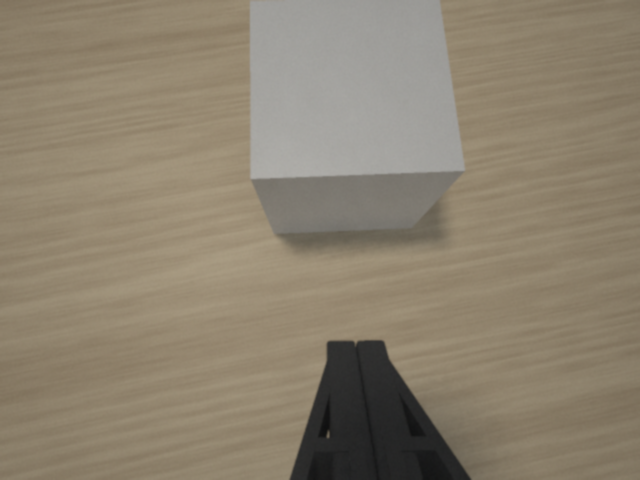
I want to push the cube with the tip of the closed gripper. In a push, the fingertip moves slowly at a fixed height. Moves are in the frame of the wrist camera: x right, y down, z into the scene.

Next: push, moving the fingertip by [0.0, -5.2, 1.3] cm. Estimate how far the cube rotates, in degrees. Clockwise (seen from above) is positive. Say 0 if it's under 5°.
0
